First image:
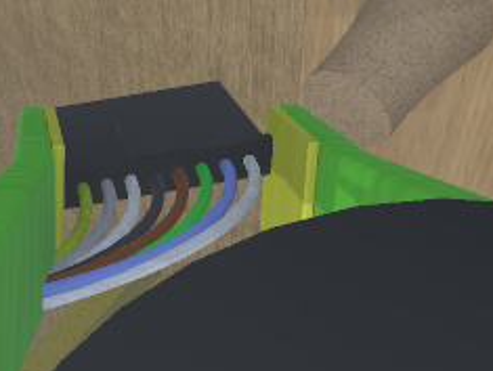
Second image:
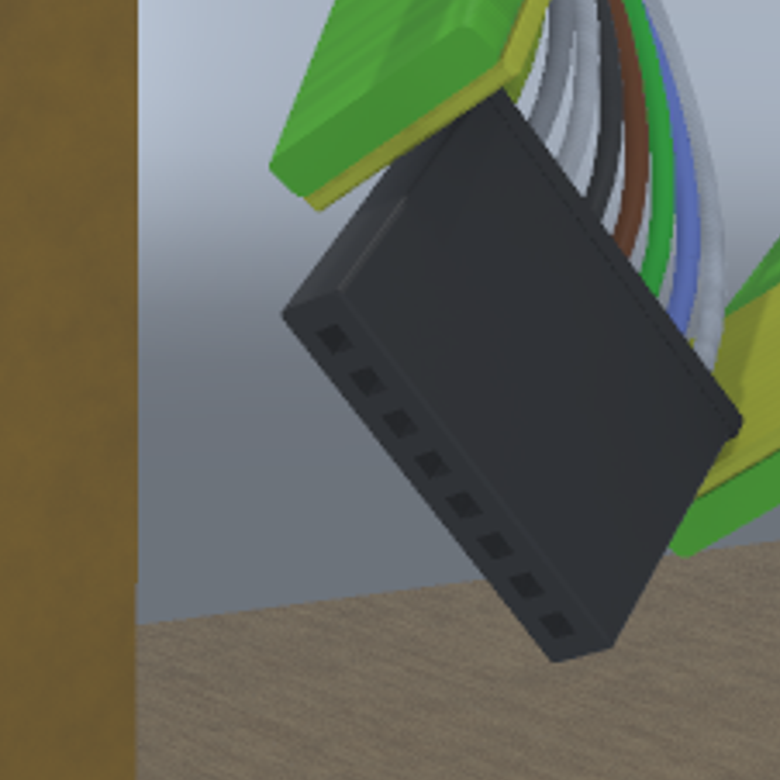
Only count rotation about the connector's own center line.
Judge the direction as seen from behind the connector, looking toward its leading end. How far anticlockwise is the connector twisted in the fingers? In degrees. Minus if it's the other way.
7

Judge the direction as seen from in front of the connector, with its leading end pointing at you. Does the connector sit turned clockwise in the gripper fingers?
Yes

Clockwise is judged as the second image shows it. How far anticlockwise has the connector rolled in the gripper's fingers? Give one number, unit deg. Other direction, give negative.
-7

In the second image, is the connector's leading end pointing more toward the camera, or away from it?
Toward

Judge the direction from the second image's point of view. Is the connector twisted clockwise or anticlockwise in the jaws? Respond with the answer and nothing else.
Clockwise
